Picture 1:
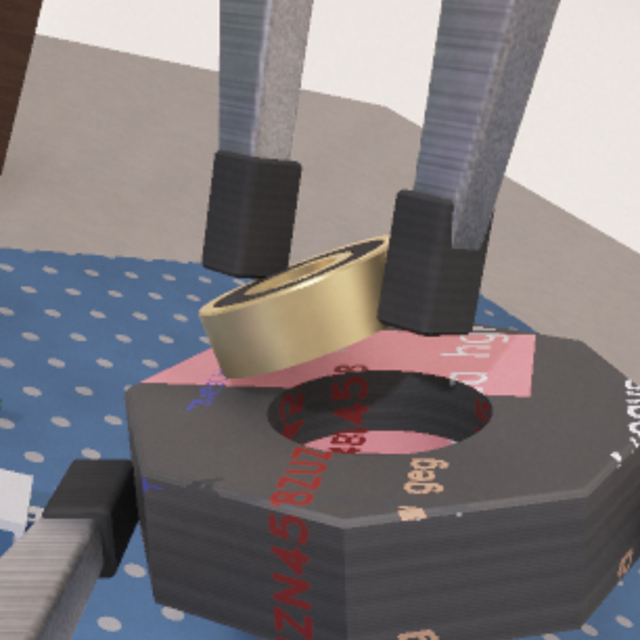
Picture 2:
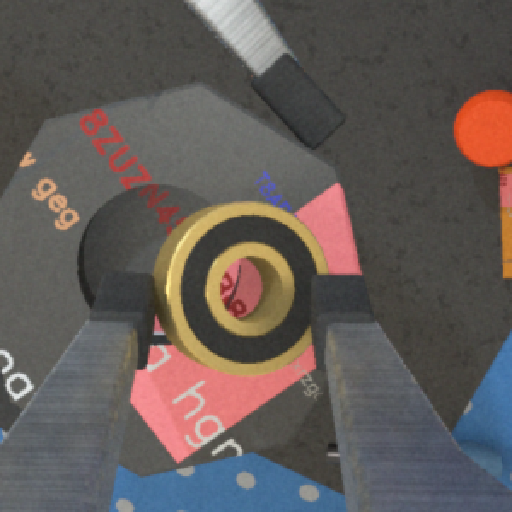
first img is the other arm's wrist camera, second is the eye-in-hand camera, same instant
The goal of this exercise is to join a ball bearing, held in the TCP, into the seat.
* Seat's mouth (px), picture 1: (379, 409)
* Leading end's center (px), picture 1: (322, 336)
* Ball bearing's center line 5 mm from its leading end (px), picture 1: (307, 297)
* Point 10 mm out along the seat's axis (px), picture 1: (378, 326)
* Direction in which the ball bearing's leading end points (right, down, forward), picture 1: [0.35, 0.90, 0.25]
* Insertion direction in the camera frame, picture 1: [0.02, 0.91, 0.41]
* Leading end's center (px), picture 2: (232, 287)
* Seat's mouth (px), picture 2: (158, 266)
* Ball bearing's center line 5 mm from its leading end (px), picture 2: (243, 288)
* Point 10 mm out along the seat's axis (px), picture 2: (154, 277)
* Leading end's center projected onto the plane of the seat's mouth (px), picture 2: (232, 280)
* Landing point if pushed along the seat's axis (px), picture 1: (324, 380)
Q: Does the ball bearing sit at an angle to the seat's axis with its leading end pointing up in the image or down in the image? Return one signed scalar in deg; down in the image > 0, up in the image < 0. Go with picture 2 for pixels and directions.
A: 7
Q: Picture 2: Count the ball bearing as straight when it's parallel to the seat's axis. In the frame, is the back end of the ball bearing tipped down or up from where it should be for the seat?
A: up
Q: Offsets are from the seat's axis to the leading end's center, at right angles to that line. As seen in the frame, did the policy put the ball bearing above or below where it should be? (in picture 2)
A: Below
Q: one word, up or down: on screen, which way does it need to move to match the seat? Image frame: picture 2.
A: up
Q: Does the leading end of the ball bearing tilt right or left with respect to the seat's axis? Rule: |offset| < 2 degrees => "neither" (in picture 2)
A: Left
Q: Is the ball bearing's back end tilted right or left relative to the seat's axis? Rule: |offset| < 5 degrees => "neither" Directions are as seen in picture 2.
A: Right
